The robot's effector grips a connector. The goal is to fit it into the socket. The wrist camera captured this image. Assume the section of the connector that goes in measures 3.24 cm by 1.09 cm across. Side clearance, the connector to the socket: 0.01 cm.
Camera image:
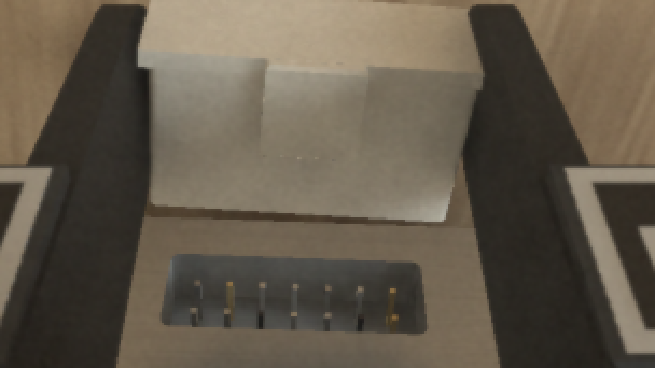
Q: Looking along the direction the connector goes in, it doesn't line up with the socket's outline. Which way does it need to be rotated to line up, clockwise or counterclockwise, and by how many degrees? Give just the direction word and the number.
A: clockwise 2

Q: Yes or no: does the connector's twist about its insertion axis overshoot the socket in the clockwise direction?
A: No

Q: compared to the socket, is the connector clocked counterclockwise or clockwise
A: counterclockwise

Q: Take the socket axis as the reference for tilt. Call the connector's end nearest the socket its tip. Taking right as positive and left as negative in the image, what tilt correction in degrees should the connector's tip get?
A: 4°

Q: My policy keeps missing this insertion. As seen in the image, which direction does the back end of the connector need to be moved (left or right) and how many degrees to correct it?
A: Left, 4 degrees

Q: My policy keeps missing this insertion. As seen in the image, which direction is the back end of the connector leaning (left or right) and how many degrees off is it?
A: Right, 4 degrees
